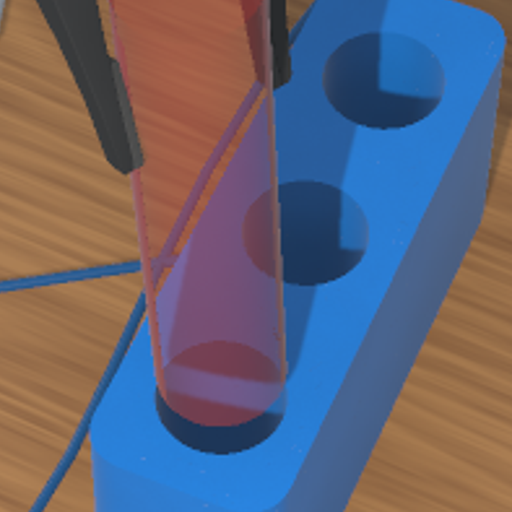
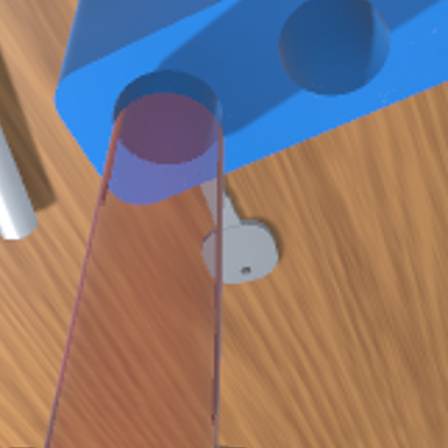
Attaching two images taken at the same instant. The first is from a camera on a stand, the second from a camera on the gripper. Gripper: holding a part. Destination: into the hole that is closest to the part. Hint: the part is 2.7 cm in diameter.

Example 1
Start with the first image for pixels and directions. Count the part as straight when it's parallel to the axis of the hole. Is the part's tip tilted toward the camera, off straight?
No.

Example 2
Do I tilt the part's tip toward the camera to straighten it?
Yes.

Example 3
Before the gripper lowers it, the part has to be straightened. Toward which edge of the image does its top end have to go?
Right
